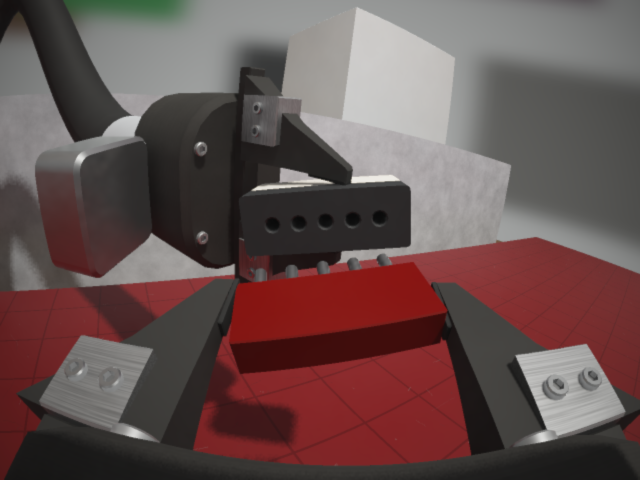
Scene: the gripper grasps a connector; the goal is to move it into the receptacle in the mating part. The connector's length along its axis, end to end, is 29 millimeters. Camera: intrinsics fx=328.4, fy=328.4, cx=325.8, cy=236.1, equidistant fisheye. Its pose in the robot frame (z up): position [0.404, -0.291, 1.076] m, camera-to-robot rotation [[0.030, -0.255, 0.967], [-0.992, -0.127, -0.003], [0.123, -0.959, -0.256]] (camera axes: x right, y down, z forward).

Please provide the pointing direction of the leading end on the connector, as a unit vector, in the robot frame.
[0.96, 0.20, 0.17]

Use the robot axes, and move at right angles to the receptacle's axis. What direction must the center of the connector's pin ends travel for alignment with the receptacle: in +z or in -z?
+z

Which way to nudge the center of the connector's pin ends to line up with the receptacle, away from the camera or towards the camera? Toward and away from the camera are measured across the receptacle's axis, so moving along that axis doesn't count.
Towards

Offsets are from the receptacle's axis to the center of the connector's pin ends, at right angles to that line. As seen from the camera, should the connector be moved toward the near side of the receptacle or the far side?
near

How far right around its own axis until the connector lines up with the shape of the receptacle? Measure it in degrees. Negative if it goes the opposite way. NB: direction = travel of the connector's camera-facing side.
-0.5

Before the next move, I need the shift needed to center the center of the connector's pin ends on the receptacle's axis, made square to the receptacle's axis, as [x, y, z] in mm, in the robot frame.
[-0.3, 0.7, 8.0]

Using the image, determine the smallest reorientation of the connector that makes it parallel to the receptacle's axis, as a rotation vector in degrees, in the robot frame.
[0, 8, -11]

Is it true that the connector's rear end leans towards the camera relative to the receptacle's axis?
No

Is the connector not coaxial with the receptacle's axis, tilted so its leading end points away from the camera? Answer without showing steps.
No

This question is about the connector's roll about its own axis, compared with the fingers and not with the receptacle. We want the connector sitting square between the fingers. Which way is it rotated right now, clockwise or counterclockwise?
Right now it's rotated counterclockwise, by 3.4°.

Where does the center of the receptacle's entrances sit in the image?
(325, 221)

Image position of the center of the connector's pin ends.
(322, 266)

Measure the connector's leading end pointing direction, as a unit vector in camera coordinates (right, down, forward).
[-0.14, -0.44, 0.89]

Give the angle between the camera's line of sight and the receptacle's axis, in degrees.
14.3

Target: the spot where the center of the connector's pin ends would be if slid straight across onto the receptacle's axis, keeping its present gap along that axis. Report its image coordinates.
(323, 236)

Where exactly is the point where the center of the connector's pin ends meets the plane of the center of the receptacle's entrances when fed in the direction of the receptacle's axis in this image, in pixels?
(324, 247)

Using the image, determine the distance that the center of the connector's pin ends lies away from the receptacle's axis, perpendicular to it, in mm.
8
